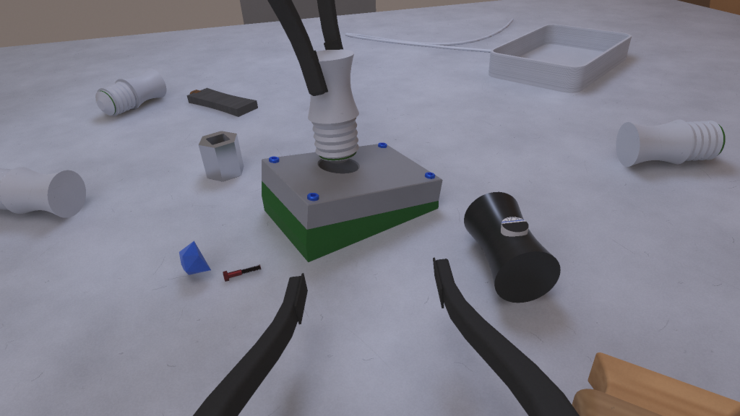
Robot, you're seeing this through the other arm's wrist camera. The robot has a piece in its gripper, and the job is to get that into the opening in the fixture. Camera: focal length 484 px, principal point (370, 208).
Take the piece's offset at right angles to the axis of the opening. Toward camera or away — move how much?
4 mm toward the camera.

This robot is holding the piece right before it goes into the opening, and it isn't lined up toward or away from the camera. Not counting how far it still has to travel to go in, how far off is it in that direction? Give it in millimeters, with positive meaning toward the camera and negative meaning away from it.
-4 mm

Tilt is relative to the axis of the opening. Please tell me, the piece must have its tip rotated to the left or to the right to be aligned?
To the left.
